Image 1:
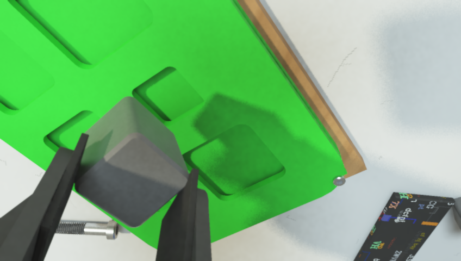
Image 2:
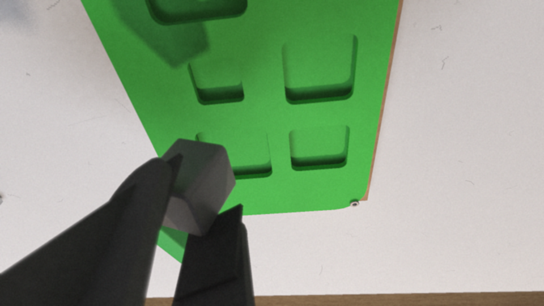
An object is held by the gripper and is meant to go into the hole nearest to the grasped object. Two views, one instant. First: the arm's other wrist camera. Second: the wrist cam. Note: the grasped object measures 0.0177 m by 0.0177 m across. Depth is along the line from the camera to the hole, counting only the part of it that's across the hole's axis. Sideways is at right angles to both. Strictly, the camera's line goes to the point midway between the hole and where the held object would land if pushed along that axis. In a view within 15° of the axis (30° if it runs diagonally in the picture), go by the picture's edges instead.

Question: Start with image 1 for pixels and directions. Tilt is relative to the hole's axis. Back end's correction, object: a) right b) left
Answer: b

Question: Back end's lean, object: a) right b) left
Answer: a

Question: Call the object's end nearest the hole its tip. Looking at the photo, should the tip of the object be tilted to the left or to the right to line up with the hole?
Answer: To the right.

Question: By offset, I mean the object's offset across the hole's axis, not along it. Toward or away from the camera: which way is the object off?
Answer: Toward the camera

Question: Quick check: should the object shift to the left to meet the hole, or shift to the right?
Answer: It should shift to the right.

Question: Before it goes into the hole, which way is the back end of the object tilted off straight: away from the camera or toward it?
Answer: The back end is tilted 16.9° toward the camera.

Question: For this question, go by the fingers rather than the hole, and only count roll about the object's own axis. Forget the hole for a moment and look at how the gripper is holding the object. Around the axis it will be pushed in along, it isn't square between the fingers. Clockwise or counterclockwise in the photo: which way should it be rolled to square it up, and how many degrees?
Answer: counterclockwise, 26.7 degrees
